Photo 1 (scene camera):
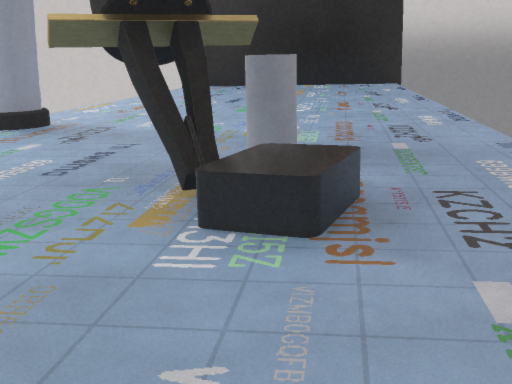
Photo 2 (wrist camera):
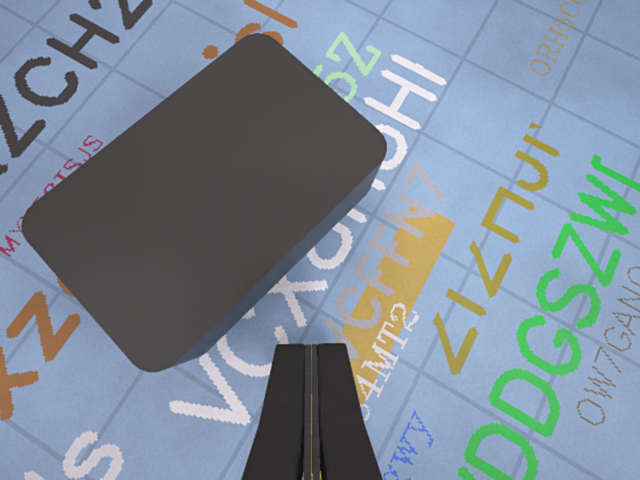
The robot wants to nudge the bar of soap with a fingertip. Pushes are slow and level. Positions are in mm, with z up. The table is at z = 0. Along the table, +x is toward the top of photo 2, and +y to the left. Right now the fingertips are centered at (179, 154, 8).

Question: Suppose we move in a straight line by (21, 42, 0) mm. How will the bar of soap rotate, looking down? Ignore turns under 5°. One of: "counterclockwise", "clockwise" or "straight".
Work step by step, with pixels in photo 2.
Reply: The push goes from (311, 363) to (174, 290).
In photo 2, it goes mostly left.
The center of mass is at (224, 198). Projected to the push's height, it's at (227, 203).
The push's line passes below the center of mass.
Pushing left, below the center of mass, turns it clockwise.
Answer: clockwise
